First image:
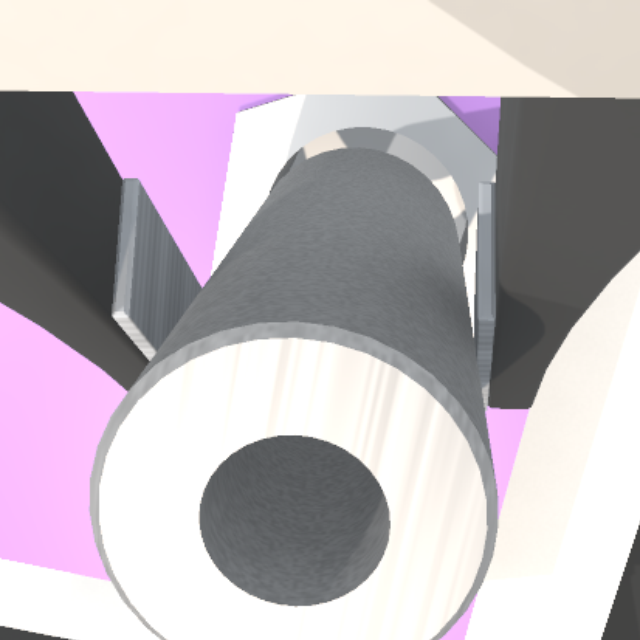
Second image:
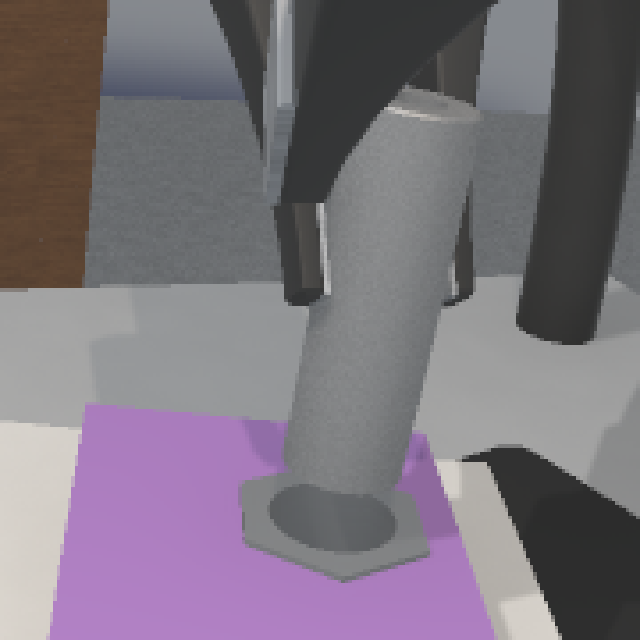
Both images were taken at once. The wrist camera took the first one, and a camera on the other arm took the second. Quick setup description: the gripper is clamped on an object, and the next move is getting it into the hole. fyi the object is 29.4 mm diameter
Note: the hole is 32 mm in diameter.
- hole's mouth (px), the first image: (366,232)
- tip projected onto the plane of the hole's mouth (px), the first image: (366,231)
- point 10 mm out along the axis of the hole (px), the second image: (339,481)
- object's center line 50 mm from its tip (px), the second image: (383,271)
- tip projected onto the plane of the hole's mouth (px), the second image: (332,515)
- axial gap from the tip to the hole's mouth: 15.1 mm
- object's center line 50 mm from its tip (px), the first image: (333,356)
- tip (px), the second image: (342,463)
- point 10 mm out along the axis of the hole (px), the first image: (361,246)
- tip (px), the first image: (357,252)
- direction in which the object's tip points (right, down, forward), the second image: [-0.15, 0.93, 0.34]
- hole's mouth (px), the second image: (333,516)
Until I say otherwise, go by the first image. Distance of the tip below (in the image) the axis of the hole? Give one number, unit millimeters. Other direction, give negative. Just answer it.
-0.3
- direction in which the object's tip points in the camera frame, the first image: [-0.05, -0.39, 0.92]
